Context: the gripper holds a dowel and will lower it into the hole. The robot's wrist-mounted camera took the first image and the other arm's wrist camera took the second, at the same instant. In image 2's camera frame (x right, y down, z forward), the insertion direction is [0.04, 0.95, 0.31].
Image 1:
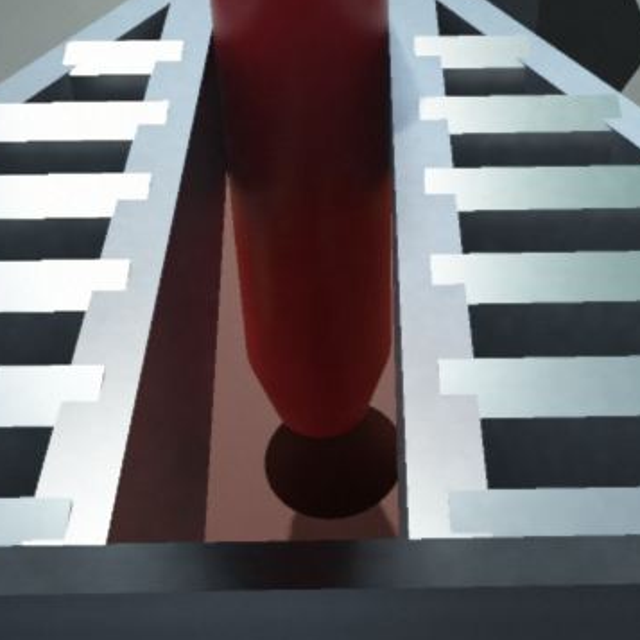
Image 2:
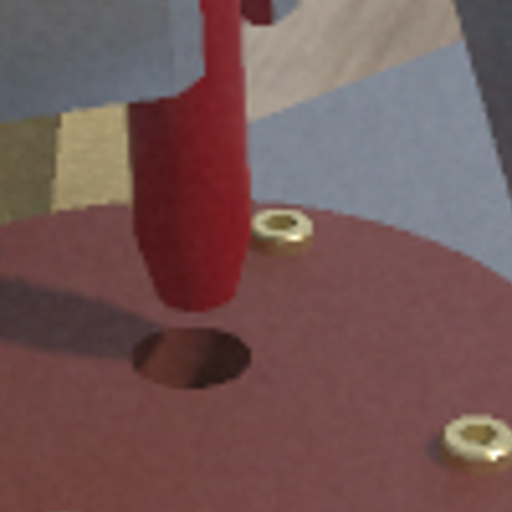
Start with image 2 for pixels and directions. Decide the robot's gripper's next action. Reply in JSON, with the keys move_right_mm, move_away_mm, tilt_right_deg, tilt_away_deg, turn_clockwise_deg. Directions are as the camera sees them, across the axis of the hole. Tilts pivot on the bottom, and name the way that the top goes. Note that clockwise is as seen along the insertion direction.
{"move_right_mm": -0.7, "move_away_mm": 0.1, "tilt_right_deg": 2, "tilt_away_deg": 3, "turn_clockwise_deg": 0}
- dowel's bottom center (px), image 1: (322, 397)
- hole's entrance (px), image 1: (334, 457)
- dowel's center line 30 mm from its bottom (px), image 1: (305, 107)
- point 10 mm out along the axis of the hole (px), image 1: (322, 379)
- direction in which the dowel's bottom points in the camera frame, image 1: [0.01, 0.78, 0.63]
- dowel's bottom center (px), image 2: (196, 289)
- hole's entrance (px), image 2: (190, 357)
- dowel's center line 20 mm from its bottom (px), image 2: (185, 97)
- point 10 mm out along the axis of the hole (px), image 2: (188, 260)
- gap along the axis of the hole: 7.0 mm
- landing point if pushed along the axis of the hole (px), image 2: (198, 357)
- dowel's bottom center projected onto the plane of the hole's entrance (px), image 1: (330, 450)
